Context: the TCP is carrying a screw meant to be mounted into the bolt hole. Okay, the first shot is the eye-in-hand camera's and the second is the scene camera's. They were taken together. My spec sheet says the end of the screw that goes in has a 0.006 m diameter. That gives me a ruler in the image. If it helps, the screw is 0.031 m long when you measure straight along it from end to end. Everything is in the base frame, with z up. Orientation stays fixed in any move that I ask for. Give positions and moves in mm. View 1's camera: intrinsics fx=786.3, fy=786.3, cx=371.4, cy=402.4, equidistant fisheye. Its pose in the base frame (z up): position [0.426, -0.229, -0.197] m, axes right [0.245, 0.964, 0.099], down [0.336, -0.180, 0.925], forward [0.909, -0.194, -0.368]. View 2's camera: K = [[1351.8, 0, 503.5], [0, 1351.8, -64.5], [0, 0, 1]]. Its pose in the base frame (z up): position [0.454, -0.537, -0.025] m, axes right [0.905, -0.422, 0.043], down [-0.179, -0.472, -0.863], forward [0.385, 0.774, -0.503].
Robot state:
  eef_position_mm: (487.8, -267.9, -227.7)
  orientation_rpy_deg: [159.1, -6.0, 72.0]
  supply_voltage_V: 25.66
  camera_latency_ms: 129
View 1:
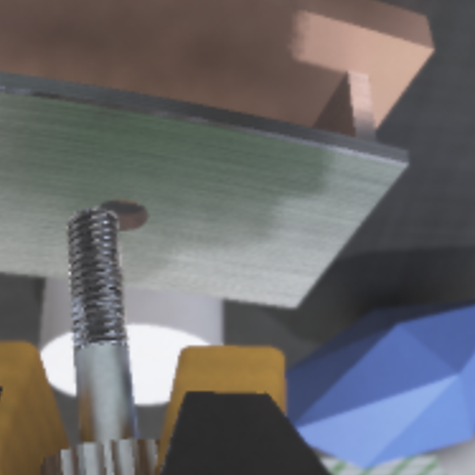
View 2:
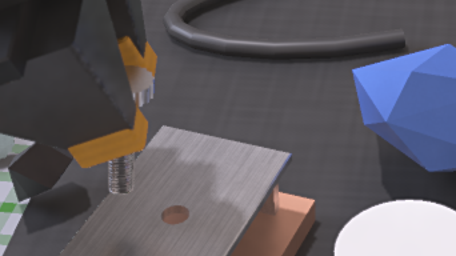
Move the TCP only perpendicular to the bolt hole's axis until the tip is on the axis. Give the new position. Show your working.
Now at (487.8, -267.9, -227.7)
Move by (11.7, -3.7, 0.0)
x: 487.8 + 11.7 = 499.5
y: -267.9 - 3.7 = -271.6
z: -227.7 + 0.0 = -227.7
=> (499.5, -271.6, -227.7)
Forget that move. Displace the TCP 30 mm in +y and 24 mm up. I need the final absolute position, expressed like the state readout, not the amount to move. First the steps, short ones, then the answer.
Now at (487.8, -267.9, -227.7)
Move by (0.0, 30.0, 24.0)
x: 487.8 + 0.0 = 487.8
y: -267.9 + 30.0 = -237.9
z: -227.7 + 24.0 = -203.7
=> (487.8, -237.9, -203.7)
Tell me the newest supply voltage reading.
25.66 V
